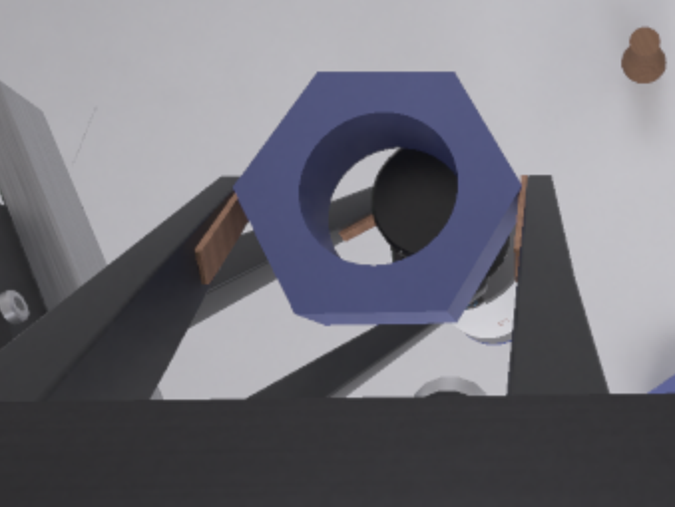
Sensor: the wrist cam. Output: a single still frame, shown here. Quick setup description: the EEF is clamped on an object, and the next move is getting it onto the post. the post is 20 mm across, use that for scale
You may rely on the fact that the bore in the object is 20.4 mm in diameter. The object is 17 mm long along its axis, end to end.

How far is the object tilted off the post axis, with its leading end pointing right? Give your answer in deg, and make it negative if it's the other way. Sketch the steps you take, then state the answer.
Leading end at [398, 213]
10 mm back along its center line: [387, 198]
If it were straight, that would be at [385, 198]
The difference has a component of 2.4 px right
At about 7.32 px/mm, that's 2.4 / 7.32 = 0.3 mm
Its rear end leans asin(0.3 / 10) = 2° that way, so its leading end points left
Answer: -2
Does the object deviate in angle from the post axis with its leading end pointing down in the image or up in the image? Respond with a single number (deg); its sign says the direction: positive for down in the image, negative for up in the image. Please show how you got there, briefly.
Leading end at [398, 213]
10 mm back along its center line: [387, 198]
If it were straight, that would be at [385, 198]
The difference has a component of 0.1 px up in the image
At about 7.14 px/mm, that's 0.1 / 7.14 = 0.0 mm
Its rear end leans asin(0.0 / 10) = 0° that way
Answer: 0
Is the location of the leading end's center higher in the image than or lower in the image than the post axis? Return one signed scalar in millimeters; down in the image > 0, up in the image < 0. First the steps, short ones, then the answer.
Leading end at [398, 213], post at [434, 195]
Gap along the axis ≈ 0.9 mm
Pushed straight on, it lands at [399, 214]
Its miss has a component of 19.9 px down in the image
Scale that way ≈ 6.53 px/mm
Offset = 19.9 / 6.53 = 3.0 mm
Answer: +3.0
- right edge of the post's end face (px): [493, 196]
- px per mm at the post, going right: 6.6
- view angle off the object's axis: 15 degrees
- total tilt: 2 degrees
